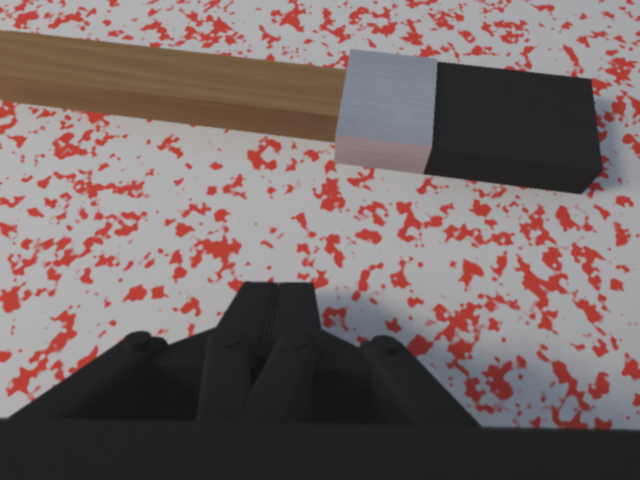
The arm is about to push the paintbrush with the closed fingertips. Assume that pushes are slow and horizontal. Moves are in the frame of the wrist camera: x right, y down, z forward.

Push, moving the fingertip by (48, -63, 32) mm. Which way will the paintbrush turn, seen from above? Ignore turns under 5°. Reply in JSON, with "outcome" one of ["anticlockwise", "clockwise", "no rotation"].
{"outcome": "anticlockwise"}

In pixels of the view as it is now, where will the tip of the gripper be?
(448, 84)
